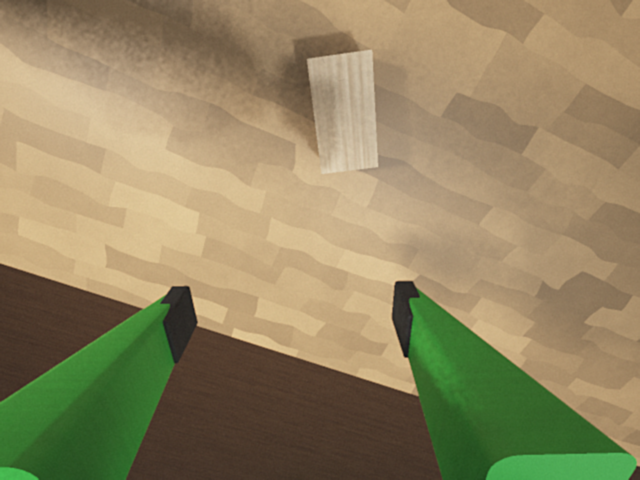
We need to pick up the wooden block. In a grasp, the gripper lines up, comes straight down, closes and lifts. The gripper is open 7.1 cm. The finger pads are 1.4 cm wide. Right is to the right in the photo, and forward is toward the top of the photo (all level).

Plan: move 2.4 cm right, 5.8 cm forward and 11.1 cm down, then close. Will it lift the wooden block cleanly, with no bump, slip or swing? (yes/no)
no

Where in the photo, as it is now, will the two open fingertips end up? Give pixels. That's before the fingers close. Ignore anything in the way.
[282, 108] and [403, 105]

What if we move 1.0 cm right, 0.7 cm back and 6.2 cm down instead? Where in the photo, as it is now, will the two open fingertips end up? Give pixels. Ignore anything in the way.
[254, 244] and [386, 241]

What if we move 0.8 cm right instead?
[216, 304] and [414, 299]

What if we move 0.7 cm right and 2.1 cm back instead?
[221, 349] and [405, 345]

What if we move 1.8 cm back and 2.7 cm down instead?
[220, 300] and [376, 296]

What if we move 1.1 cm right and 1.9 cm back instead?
[231, 345] and [416, 341]

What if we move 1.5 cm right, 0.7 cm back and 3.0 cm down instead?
[252, 277] and [409, 273]

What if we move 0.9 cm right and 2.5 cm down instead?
[235, 269] and [402, 265]

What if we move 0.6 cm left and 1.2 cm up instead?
[162, 327] and [380, 322]
